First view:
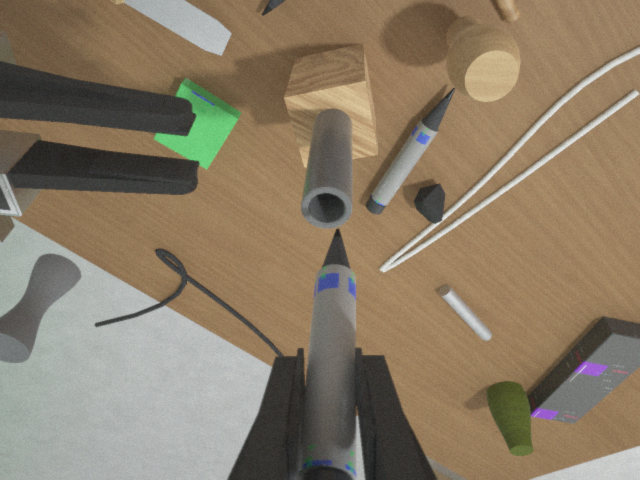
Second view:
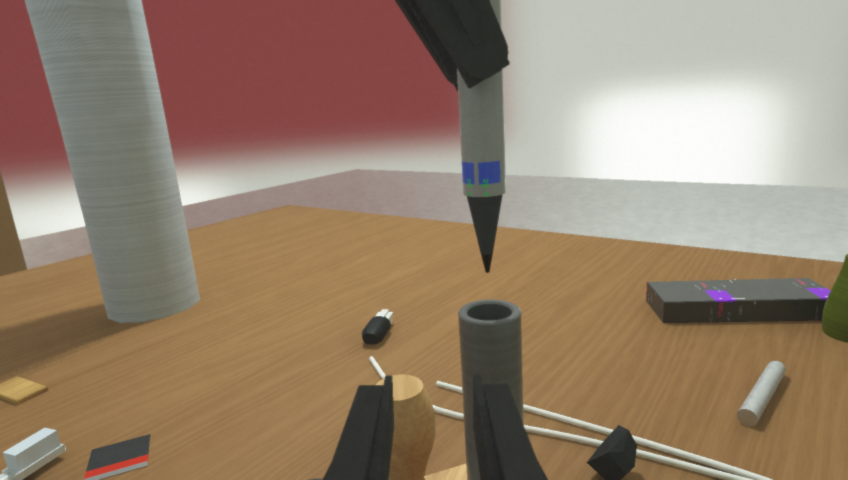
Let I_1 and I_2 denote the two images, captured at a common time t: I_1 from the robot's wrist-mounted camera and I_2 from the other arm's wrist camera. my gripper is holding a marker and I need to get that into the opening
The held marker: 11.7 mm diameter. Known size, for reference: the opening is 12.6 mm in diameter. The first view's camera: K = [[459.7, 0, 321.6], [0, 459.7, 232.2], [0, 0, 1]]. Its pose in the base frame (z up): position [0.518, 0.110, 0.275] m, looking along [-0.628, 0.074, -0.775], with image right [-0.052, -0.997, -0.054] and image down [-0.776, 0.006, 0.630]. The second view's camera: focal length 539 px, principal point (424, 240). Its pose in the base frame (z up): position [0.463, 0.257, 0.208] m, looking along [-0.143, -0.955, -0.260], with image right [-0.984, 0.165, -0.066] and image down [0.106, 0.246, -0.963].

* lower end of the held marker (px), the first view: (337, 229)
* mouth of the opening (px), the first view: (326, 209)
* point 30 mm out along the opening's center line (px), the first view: (321, 270)
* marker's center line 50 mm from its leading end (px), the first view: (332, 359)
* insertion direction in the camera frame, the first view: [0.05, -0.63, 0.77]
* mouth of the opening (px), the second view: (489, 310)
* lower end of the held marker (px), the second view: (487, 272)
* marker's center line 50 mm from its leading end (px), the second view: (480, 89)
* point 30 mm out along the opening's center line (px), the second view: (485, 205)
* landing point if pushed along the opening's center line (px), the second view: (488, 304)
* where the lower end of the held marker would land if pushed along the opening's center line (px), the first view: (338, 211)

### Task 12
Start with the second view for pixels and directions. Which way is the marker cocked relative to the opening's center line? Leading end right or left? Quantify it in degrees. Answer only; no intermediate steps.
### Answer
0.0°

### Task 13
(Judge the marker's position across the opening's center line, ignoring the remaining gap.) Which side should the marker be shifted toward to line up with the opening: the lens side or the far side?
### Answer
the lens side

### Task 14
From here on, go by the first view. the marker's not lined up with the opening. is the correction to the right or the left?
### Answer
to the left

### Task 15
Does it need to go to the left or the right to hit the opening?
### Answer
left
